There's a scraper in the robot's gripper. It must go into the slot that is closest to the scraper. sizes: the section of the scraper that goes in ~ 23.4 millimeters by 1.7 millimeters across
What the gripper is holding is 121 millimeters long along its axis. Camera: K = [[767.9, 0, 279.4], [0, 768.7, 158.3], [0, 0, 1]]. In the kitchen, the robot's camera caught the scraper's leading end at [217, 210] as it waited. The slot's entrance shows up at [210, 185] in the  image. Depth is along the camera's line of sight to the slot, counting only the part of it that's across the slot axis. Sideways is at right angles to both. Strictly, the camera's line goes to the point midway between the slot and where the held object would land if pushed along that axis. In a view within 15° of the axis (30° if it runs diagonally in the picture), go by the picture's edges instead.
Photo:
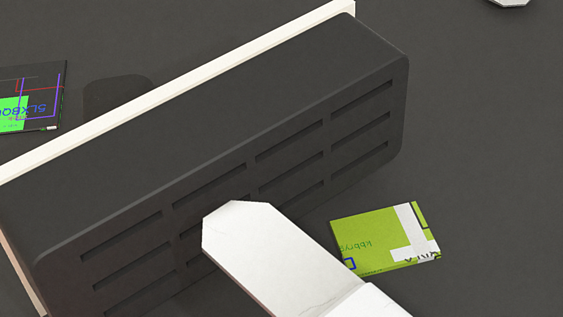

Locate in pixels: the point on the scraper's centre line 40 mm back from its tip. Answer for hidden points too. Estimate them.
[319, 299]
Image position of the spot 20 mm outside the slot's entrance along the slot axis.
[250, 230]
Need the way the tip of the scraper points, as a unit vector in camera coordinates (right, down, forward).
[-0.68, -0.52, 0.52]
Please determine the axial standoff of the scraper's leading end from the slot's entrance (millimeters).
8.2 mm
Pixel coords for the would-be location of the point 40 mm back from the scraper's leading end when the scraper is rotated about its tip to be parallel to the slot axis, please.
[306, 309]
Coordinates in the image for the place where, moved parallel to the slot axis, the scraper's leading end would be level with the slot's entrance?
[201, 192]
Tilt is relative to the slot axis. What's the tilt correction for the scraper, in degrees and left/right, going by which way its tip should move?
6° right
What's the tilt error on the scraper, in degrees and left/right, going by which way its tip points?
6° left
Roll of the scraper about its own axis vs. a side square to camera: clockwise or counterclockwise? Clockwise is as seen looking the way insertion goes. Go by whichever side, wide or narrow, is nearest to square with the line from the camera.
clockwise
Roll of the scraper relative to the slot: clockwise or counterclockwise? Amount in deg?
clockwise, 5°
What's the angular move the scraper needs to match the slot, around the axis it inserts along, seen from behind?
5 degrees counterclockwise
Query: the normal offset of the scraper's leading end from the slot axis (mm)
3.1 mm
